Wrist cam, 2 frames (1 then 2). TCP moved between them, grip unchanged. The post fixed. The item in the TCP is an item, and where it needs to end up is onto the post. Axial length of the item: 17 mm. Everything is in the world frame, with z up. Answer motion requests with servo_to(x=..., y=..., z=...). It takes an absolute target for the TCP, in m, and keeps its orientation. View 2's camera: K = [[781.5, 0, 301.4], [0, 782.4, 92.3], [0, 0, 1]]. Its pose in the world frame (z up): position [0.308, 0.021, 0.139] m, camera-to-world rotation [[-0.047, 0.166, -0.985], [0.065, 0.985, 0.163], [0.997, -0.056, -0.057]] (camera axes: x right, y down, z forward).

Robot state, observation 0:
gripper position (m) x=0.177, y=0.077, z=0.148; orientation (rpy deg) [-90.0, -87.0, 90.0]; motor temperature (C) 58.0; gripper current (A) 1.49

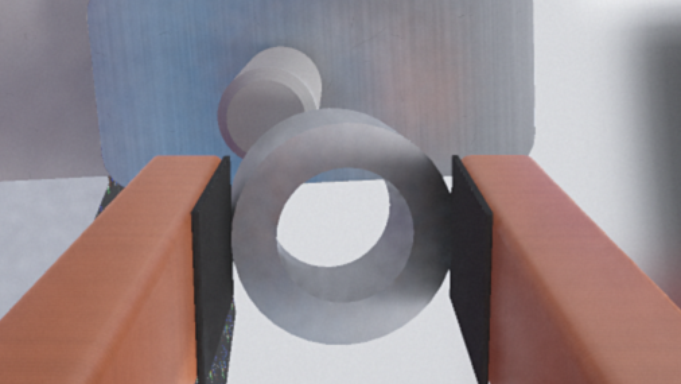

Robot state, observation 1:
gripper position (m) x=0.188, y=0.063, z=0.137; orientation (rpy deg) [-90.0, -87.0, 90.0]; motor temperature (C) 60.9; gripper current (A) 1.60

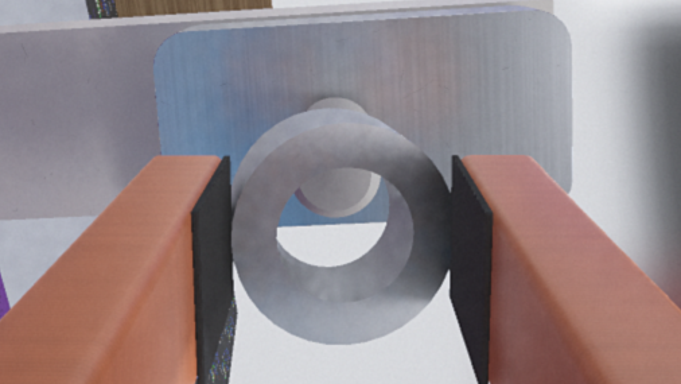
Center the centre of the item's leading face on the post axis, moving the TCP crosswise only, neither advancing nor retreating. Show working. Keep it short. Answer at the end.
Now at x=0.188, y=0.063, z=0.137
Move by x=0.000, y=0.000, z=0.001
x: 0.188 + 0.000 = 0.188
y: 0.063 + 0.000 = 0.063
z: 0.137 + 0.001 = 0.138
So: servo_to(x=0.188, y=0.063, z=0.138)
